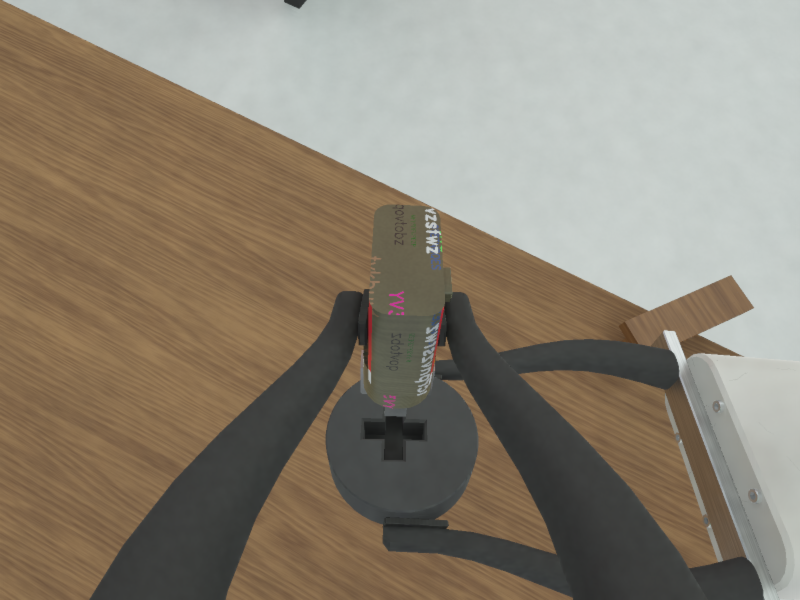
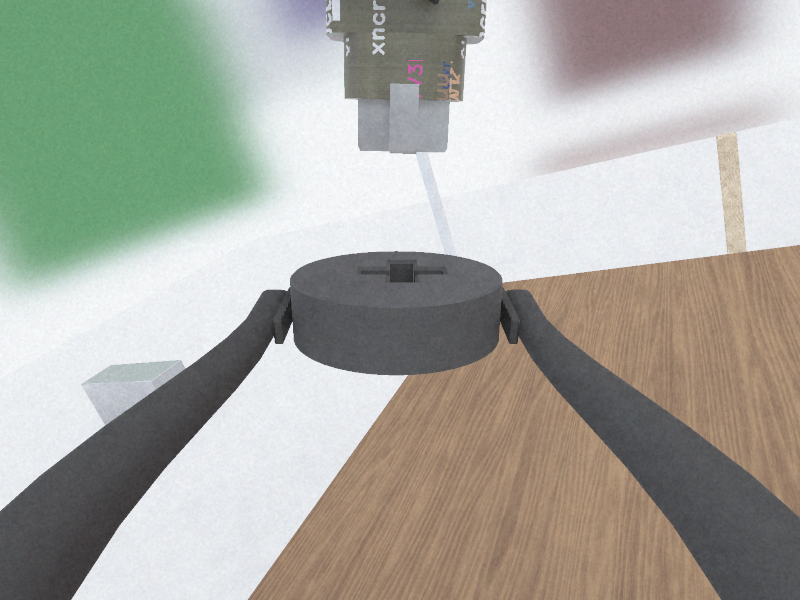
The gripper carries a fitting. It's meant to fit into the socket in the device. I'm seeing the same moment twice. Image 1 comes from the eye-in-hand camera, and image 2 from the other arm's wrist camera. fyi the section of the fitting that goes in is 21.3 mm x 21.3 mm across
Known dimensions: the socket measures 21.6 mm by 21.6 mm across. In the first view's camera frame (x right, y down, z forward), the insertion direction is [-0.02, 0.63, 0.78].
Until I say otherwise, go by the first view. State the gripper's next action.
It's lined up and straight, so slide it straight in.
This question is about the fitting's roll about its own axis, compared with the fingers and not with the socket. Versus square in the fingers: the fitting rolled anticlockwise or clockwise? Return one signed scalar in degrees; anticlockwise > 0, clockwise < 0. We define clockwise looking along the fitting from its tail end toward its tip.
0.0
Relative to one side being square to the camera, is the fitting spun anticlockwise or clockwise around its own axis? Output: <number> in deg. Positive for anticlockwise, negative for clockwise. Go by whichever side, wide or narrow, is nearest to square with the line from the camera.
3.5
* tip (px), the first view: x=395, y=386
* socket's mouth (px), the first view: x=394, y=429
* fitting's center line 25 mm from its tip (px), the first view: x=399, y=338
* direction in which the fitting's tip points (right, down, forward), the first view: [-0.05, 0.64, 0.76]
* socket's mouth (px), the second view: x=402, y=270
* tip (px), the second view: x=402, y=150
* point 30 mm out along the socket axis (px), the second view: x=402, y=151
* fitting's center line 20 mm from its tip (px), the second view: x=404, y=61
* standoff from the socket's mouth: 30.1 mm
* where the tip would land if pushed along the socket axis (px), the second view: x=402, y=270
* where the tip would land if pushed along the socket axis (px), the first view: x=394, y=429
